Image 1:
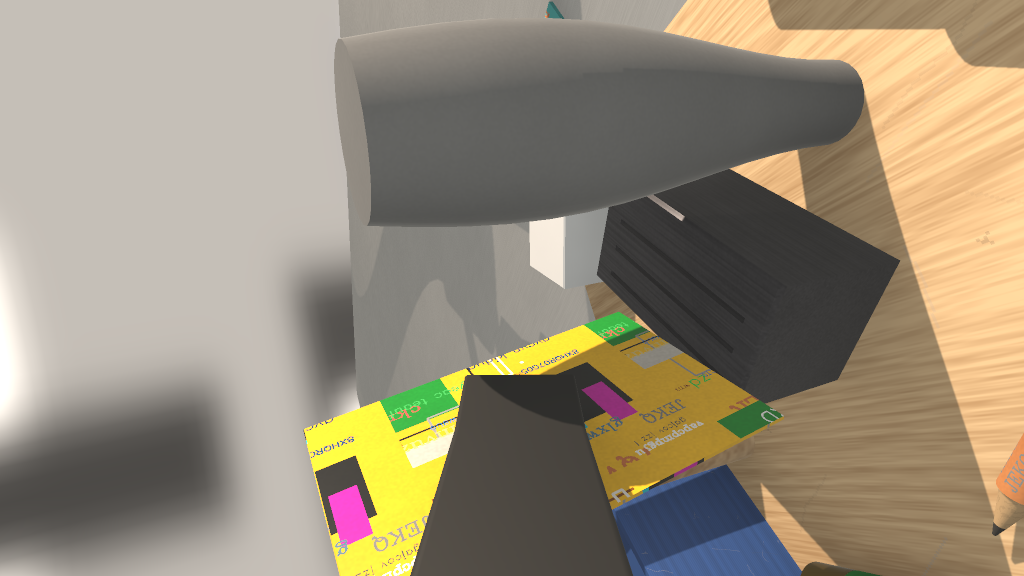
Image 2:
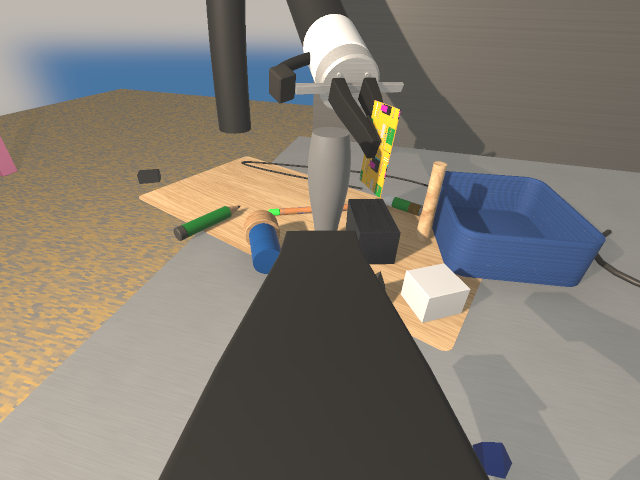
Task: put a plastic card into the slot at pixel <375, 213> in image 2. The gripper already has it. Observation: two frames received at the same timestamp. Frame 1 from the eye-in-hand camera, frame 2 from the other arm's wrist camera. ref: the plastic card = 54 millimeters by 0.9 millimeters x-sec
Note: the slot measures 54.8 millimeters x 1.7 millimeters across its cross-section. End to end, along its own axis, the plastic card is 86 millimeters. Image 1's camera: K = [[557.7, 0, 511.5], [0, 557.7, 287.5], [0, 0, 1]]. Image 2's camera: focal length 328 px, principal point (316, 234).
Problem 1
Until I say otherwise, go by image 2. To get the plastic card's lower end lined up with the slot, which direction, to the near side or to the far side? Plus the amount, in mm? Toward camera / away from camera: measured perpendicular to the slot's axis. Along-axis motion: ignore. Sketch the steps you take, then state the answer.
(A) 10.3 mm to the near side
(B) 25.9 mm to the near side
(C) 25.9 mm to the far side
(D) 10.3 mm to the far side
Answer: Image 2: leading end at (369, 188), slot at (375, 213)
Image 1: leading end at (688, 356), slot at (666, 292)
Let g be the gap along the axis, d the offset away from image 2's camera, and s the offset to the right in image 2
s ≈ -10.3 mm
In image 2 it looks 25.6 mm out along the axis: 0.88 g + 0.48 d + 0.01 s = 25.6
In image 1 it looks 15.8 mm across the axis (down is positive): 0.83 d + 0.55 s = 15.8
Solving: g = 15.1 mm, d = 25.9 mm
Answer: B
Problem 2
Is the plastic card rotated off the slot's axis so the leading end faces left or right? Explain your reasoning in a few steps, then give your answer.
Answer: Leading end at (369, 188)
50 mm back along its center line: (378, 142)
If it were straight, that would be at (374, 142)
The difference has a component of 3.9 px right
At about 1.01 px/mm, that's 3.9 / 1.01 = 3.9 mm
Its rear end leans asin(3.9 / 50) = 4° that way, so its leading end points left
Answer: Left
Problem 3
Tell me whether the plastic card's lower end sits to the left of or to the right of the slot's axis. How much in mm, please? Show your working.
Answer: Leading end at (369, 188), slot at (375, 213)
Gap along the axis ≈ 15.1 mm
Pushed straight in, it lands at (367, 200)
Its miss has a component of 9.7 px left
Scale that way ≈ 0.94 px/mm
Offset = 9.7 / 0.94 = 10.3 mm
Answer: 10.3 mm left
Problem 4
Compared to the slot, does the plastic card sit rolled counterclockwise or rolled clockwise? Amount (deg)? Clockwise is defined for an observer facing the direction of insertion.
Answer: 11° counterclockwise
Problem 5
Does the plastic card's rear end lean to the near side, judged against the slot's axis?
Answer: No
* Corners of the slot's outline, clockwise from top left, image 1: (617, 246), (731, 346), (730, 352), (616, 250)
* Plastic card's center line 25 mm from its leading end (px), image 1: (601, 393)
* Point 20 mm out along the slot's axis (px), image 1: (607, 305)
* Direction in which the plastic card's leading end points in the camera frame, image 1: [0.89, -0.29, 0.36]
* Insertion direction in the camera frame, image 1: [0.92, -0.17, 0.37]
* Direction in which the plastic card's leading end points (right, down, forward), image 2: [-0.12, 0.87, 0.48]
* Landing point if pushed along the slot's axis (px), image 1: (736, 343)
